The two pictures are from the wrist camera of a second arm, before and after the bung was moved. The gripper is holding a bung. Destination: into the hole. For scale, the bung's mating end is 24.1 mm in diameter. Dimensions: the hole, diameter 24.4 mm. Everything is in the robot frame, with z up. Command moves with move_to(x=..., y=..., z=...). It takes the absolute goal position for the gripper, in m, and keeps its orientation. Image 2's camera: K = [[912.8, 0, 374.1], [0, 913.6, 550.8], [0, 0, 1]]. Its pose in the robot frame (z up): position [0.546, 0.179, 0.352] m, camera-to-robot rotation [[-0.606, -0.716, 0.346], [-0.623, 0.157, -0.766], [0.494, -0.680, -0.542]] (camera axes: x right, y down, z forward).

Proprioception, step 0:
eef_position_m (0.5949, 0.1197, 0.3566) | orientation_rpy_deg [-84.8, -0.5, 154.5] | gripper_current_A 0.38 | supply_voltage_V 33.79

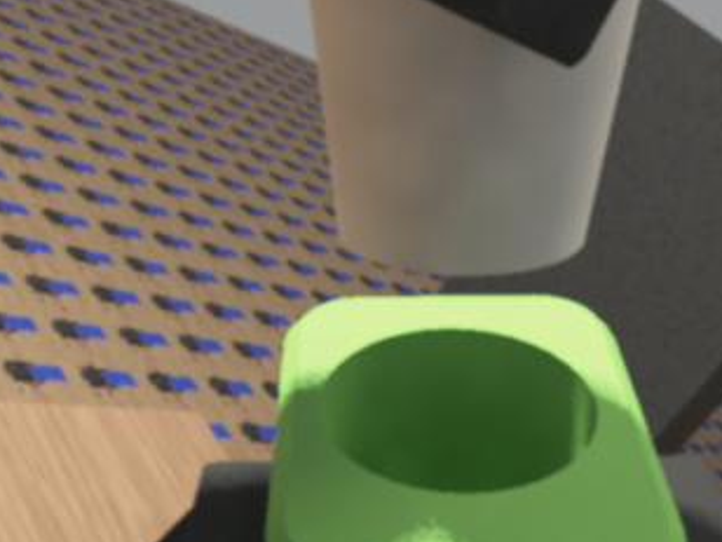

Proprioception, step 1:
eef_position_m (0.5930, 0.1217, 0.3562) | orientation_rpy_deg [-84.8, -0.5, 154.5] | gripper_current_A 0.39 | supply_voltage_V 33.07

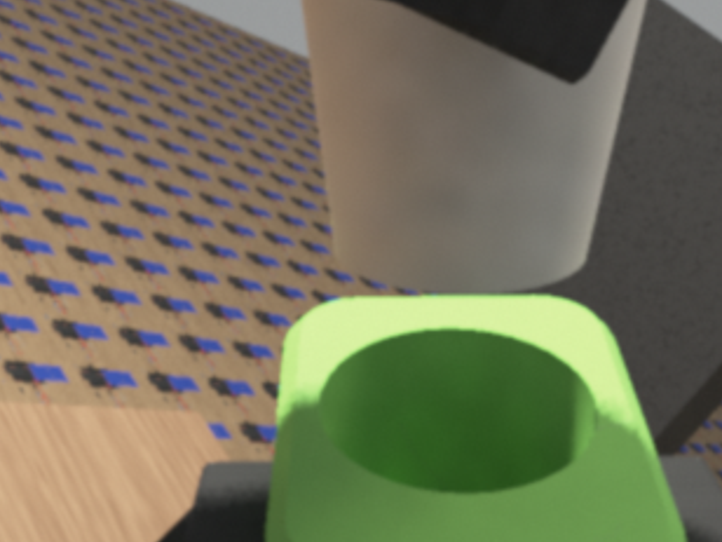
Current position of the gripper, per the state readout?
(0.5930, 0.1217, 0.3562)
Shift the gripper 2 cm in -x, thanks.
move_to(x=0.5730, y=0.1217, z=0.3562)
